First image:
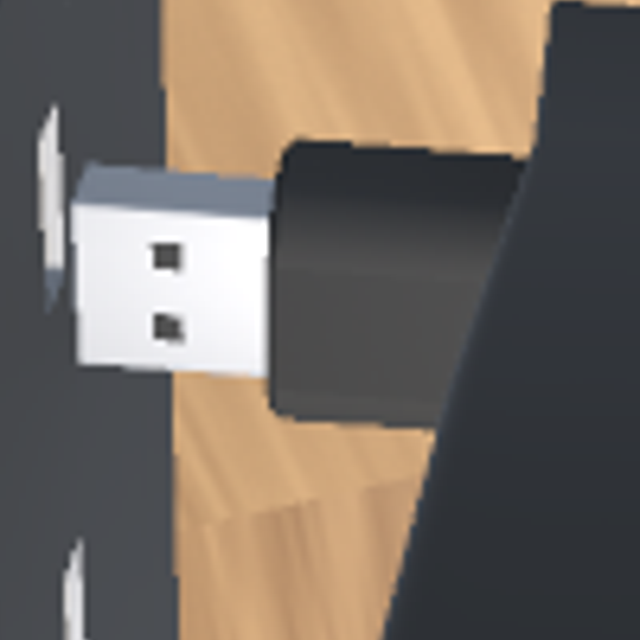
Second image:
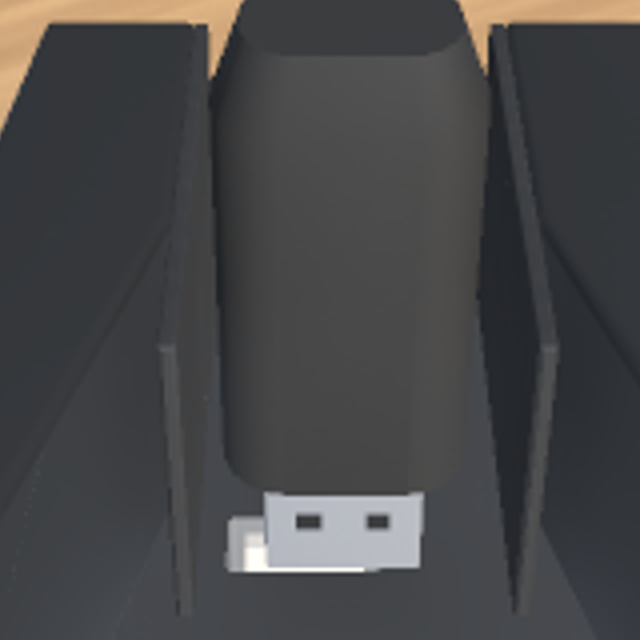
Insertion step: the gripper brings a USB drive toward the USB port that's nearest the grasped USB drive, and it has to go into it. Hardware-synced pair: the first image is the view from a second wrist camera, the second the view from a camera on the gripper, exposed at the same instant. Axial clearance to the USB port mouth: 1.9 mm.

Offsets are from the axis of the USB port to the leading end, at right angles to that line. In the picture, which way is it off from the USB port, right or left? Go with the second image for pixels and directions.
right

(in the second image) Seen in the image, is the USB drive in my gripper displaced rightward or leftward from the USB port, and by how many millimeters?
Rightward, 2.9 mm

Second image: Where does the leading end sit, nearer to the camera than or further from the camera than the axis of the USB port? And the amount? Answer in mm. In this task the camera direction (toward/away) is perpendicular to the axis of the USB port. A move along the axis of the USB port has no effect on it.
Nearer, 1.3 mm

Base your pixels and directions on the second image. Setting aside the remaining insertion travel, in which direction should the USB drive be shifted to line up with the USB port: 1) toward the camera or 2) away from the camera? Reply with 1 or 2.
2
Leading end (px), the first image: (80, 264)
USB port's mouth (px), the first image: (52, 209)
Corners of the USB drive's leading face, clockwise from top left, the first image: (84, 161), (91, 322), (76, 365), (69, 202)
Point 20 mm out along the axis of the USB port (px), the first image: (381, 234)
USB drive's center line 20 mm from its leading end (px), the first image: (409, 289)
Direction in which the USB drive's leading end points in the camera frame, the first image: [-1.00, -0.08, -0.05]
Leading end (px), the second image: (342, 544)
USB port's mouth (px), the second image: (305, 544)
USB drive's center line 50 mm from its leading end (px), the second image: (350, 31)
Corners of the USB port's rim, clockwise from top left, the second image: (229, 518), (381, 518), (383, 572), (225, 572)
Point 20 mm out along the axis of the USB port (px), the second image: (304, 370)
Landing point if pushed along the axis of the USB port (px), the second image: (341, 559)
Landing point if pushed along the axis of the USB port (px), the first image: (49, 261)
